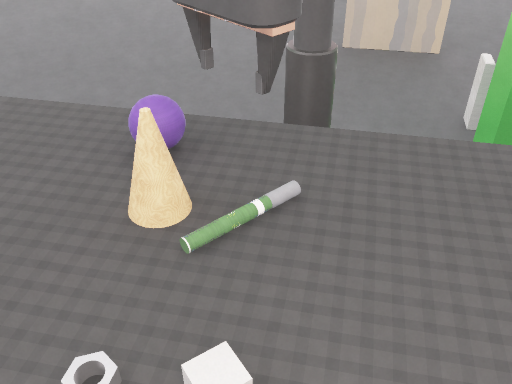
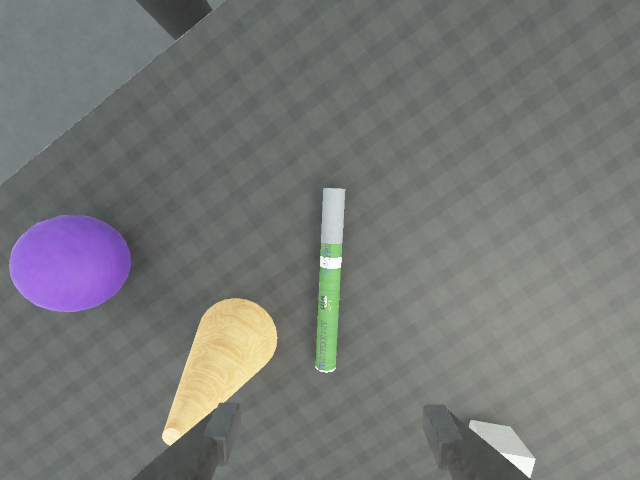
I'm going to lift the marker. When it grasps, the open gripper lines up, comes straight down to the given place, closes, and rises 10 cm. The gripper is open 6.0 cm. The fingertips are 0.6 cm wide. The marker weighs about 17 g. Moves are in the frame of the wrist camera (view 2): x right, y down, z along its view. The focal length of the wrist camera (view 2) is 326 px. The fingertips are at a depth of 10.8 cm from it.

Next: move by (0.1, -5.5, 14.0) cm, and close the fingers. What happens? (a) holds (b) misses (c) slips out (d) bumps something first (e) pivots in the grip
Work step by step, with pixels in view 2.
Open fingertips: (286, 244) and (365, 243)
Their height above the table: 0.6 cm
Way in: clear.
The fingers overlap it by 1.0 cm from their tips.
Width at the pads: 1.6 cm
Once gripped, the pads press on it head-on.
Weight: about 17 g
Center of mass: (329, 280), 2.9 cm horizontally from the middle of where it's gripped
The pads can hold that.
Answer: a

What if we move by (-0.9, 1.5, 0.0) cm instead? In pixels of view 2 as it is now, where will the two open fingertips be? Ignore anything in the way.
(213, 458) and (393, 461)

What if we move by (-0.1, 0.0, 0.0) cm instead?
(238, 414) and (419, 416)

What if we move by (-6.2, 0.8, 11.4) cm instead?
(190, 337) and (277, 337)

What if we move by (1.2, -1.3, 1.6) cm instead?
(281, 359) and (439, 360)

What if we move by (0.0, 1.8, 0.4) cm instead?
(244, 460) and (418, 463)

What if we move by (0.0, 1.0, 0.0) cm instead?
(241, 444) and (422, 447)

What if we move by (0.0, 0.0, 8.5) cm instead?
(275, 337) and (377, 338)

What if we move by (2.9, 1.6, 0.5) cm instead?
(327, 450) and (501, 453)
